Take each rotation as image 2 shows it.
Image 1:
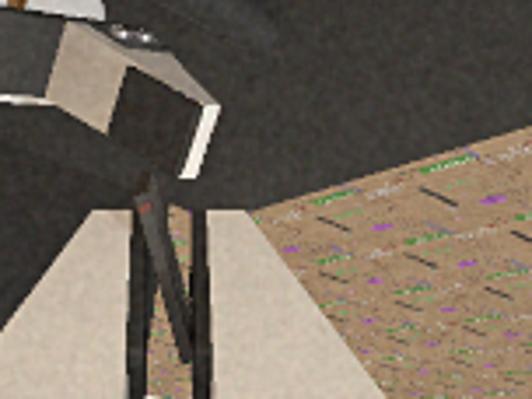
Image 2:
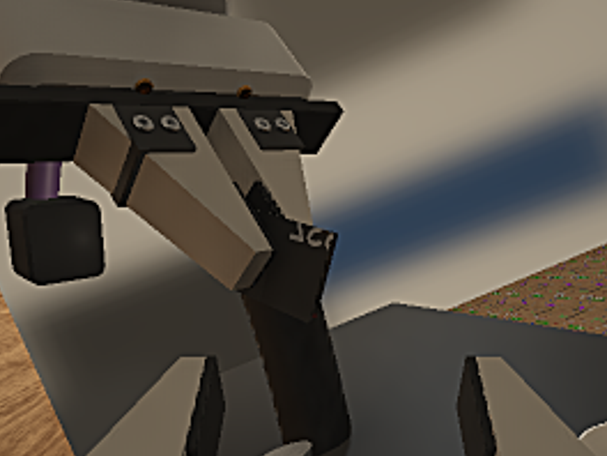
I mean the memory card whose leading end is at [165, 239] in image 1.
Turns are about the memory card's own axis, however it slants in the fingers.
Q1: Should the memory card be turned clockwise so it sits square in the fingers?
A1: no
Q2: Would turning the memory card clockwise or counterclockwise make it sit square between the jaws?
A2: counterclockwise
